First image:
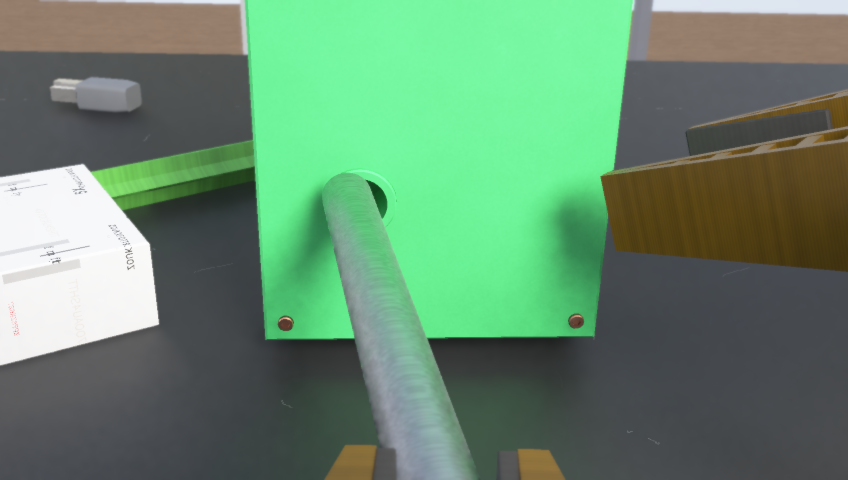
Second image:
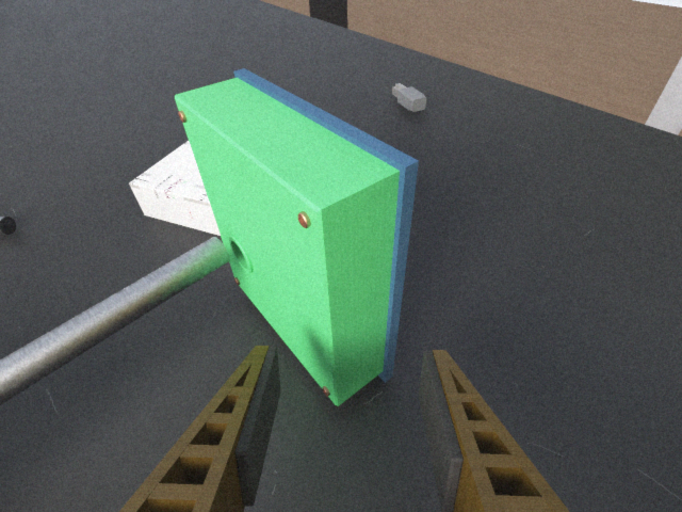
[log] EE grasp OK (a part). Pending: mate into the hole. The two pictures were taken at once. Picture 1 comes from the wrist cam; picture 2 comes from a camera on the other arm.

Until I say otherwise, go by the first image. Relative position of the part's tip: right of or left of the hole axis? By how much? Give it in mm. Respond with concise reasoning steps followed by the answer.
Tip at (346, 195), hole at (360, 204)
Gap along the axis ≈ 5.3 mm
Pushed straight in, it lands at (347, 187)
Its miss has a component of 14.1 px left
Scale that way ≈ 4.26 px/mm
Offset = 14.1 / 4.26 = 3.3 mm
=> Left, 3.3 mm
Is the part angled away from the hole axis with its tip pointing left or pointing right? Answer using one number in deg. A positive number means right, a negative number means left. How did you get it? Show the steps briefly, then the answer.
Tip at (346, 195)
50 mm back along its center line: (378, 299)
If it were straight, that would be at (338, 300)
The difference has a component of 39.2 px right
At about 5.63 px/mm, that's 39.2 / 5.63 = 7.0 mm
Its back end leans asin(7.0 / 50) = 8° that way, so its tip points left
=> -8
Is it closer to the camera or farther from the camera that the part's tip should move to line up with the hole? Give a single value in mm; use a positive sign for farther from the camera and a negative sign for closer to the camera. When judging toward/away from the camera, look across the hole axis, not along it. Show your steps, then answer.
The first image: tip at (346, 195), hole at (360, 204)
The second image: tip at (221, 249), hole at (239, 254)
Let g be the gap along the axis, d the offset away from the first image's camera, and s the offset to the right in the first image
s ≈ -3.3 mm
In the first image it looks -1.9 mm out along the axis: 0.38 g + 0.92 d + 0.02 s = -1.9
In the second image it looks 5.0 mm out along the axis: 0.98 g + 0.15 d - 0.15 s = 5.0
Solving: g = 5.2 mm, d = -4.2 mm
=> 4.2
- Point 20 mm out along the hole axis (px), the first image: (359, 239)
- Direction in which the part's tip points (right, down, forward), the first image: [-0.19, -0.41, 0.89]
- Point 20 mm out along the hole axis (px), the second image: (192, 278)
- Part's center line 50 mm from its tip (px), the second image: (93, 326)
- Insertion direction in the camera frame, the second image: [0.79, -0.45, 0.43]
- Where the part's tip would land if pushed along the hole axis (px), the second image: (233, 243)
